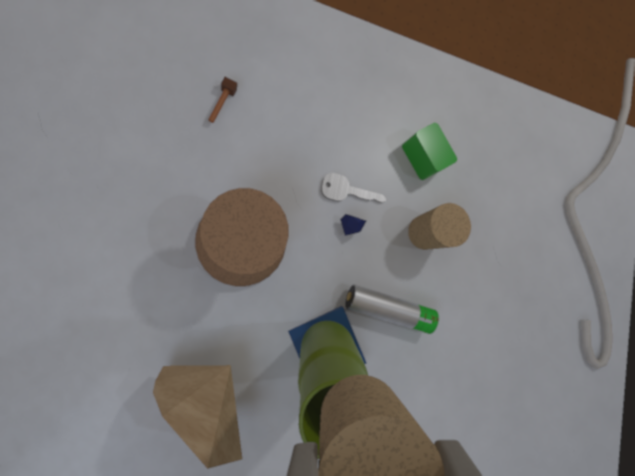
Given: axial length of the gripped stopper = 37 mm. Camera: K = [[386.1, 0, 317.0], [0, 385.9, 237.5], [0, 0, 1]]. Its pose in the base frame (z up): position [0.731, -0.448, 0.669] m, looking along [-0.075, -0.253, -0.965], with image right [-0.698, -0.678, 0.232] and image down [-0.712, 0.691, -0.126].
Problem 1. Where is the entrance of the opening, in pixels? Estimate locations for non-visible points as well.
[340, 422]
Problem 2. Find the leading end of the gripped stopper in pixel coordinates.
[361, 415]
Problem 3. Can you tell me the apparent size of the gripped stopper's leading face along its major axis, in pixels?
81
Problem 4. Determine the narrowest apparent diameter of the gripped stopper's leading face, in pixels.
79
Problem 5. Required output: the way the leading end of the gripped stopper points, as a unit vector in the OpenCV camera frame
[-0.02, 0.04, 1.00]
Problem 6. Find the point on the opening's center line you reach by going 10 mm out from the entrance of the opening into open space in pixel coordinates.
[342, 435]
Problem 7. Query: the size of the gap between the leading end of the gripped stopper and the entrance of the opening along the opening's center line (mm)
18
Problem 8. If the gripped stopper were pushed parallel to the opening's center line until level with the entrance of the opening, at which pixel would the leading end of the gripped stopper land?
[354, 395]
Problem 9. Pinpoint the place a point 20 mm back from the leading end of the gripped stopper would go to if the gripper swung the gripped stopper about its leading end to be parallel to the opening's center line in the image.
[370, 444]
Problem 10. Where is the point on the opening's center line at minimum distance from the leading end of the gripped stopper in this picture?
[345, 446]
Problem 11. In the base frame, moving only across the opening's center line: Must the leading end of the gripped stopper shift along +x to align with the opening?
No
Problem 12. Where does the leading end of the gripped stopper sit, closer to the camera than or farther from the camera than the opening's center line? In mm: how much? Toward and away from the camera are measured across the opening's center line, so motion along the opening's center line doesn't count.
9 mm closer
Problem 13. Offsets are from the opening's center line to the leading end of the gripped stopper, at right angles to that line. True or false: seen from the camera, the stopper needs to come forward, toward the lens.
False
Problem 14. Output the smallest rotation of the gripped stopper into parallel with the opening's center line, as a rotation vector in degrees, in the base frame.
[0, 0, 0]
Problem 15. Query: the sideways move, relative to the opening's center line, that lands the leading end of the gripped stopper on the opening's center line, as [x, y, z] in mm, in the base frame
[-3.6, 11.0, -2.1]
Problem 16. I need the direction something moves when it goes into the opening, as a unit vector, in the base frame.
[-0.09, -0.21, -0.97]
